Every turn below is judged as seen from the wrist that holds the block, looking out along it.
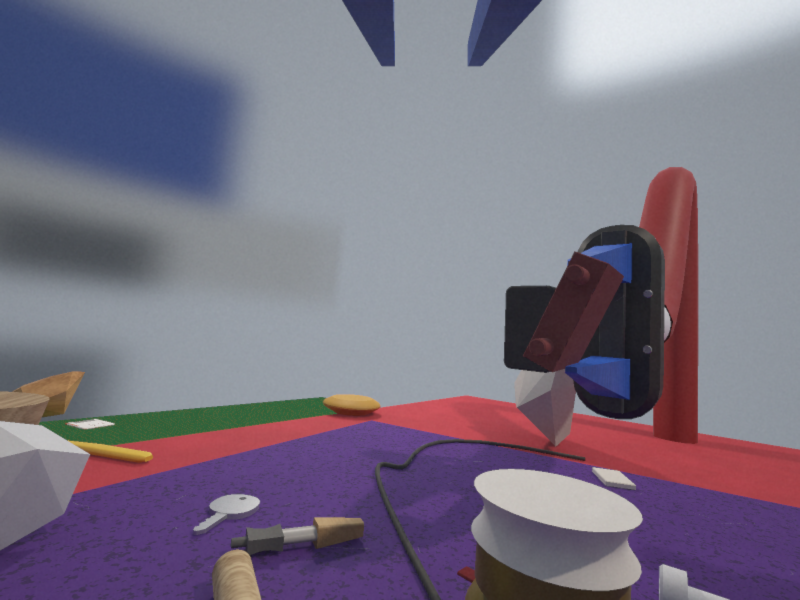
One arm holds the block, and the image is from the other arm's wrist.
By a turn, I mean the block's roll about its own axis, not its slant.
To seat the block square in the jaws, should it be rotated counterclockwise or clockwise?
clockwise

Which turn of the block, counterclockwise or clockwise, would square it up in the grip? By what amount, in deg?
clockwise, 24 deg
